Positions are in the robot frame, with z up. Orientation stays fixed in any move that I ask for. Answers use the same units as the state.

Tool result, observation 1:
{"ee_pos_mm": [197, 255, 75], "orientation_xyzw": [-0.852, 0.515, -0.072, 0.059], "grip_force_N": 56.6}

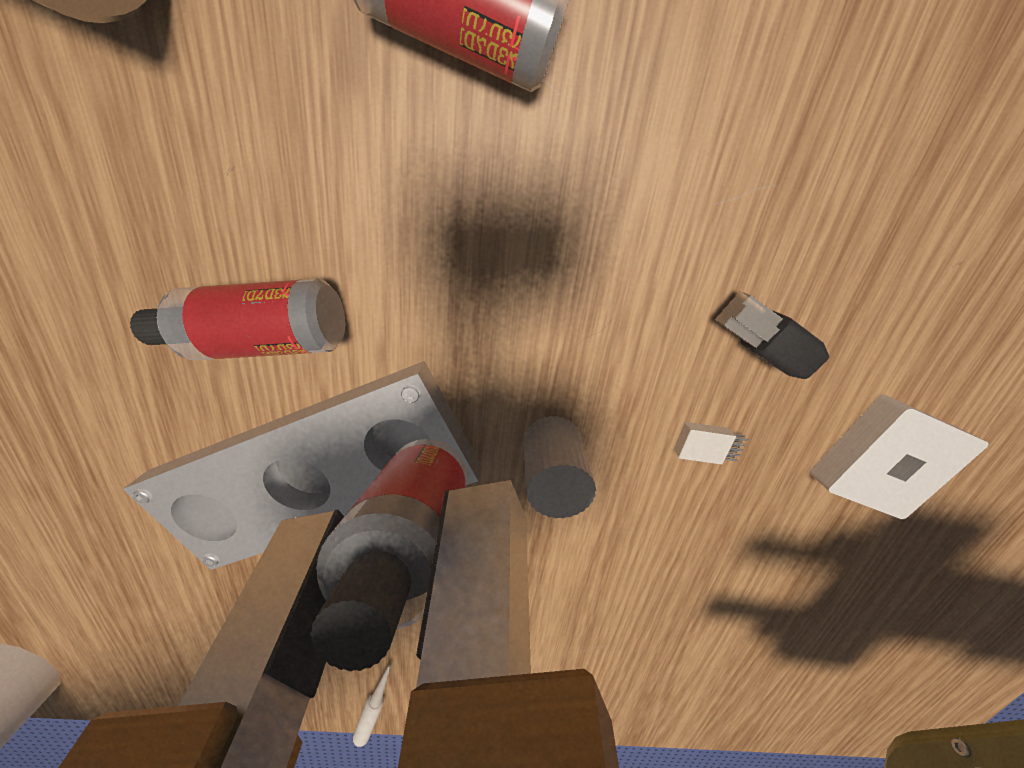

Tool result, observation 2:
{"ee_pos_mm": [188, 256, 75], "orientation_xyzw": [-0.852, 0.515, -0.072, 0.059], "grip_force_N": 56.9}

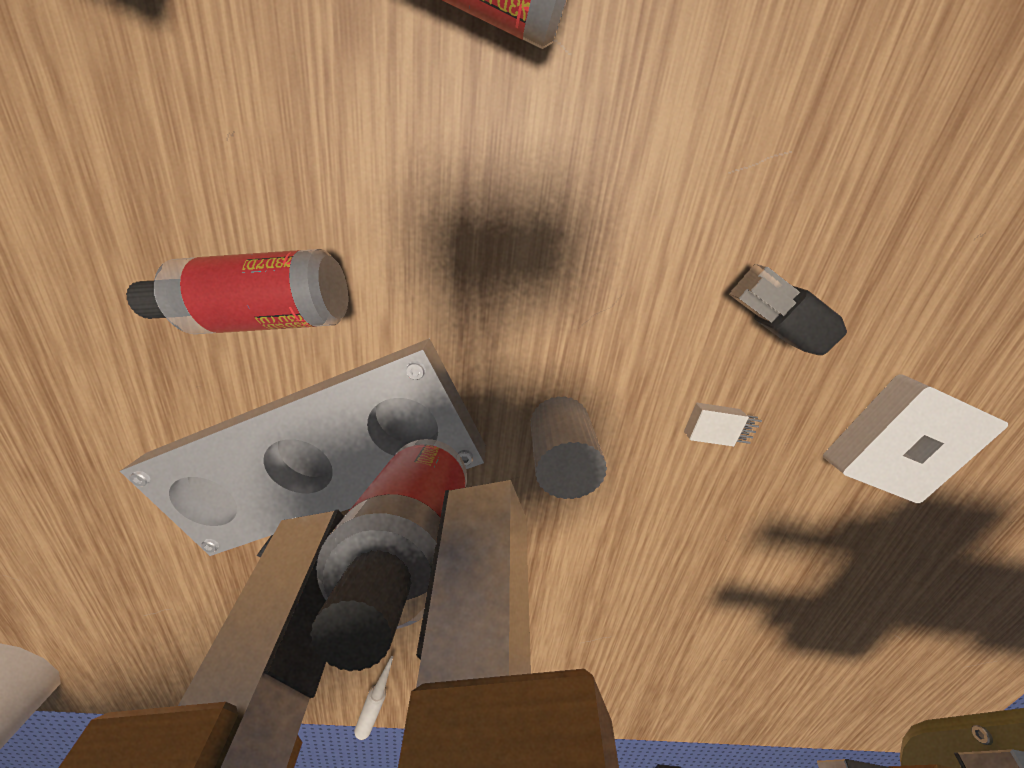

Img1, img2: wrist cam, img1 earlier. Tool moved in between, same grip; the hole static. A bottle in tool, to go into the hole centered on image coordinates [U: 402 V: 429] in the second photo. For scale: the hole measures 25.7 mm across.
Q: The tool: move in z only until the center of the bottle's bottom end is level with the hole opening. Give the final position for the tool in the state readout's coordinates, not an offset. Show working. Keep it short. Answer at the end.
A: Now at [188, 256, 75]
Move by [0, 0, -28]
x: 188 + 0 = 188
y: 256 + 0 = 256
z: 75 - 28 = 47
Final answer: [188, 256, 47]
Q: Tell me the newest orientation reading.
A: [-0.852, 0.515, -0.072, 0.059]
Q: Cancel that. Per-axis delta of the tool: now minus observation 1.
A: [-9, 1, 0]
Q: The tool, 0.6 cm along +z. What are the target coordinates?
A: [188, 256, 81]
